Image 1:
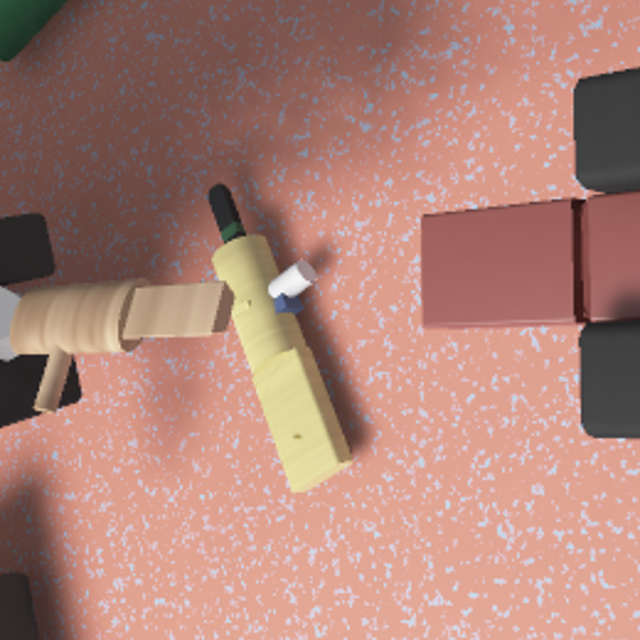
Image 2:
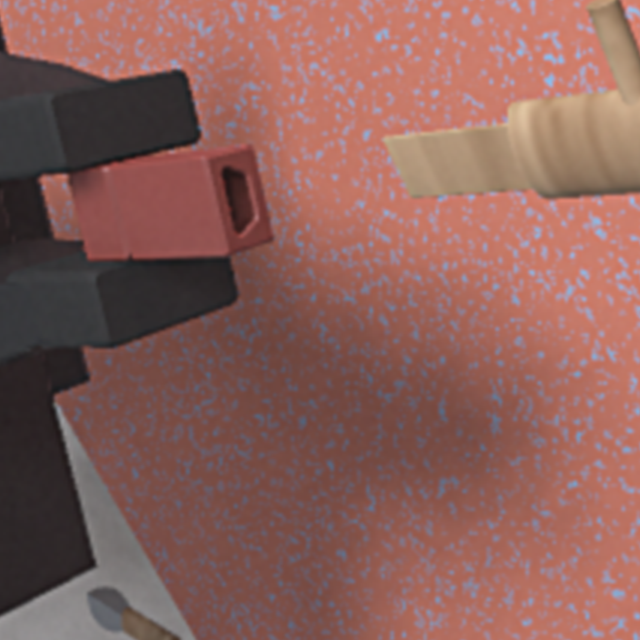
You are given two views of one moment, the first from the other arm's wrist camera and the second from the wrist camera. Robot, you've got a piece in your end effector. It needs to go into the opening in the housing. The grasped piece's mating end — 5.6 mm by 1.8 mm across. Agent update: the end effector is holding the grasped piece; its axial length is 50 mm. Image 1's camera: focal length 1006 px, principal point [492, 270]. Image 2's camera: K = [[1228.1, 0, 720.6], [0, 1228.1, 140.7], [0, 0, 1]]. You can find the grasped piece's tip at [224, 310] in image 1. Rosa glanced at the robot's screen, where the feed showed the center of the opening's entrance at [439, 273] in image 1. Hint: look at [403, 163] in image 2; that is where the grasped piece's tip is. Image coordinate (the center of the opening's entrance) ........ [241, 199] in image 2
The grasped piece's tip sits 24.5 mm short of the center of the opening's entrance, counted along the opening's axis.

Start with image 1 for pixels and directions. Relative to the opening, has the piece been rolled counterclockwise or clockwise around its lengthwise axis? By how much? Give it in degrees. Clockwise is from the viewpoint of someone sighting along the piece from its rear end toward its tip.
Counterclockwise, 17.1 degrees
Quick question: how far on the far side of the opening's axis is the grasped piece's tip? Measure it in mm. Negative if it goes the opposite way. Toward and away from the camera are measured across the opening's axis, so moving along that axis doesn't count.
-2
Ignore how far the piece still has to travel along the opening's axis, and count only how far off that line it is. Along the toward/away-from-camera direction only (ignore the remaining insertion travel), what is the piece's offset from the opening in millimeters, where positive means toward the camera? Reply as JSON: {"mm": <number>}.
{"mm": 2}
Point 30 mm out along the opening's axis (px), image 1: [204, 290]
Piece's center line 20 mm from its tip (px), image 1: [99, 317]
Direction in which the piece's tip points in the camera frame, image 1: [0.83, -0.06, -0.56]
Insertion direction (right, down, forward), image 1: [0.83, -0.06, -0.56]
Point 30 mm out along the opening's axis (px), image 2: [477, 180]
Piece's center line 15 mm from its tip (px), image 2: [546, 150]
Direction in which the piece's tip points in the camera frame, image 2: [-0.84, 0.07, 0.54]
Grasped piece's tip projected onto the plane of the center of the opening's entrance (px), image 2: [216, 180]
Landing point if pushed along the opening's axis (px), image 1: [424, 298]
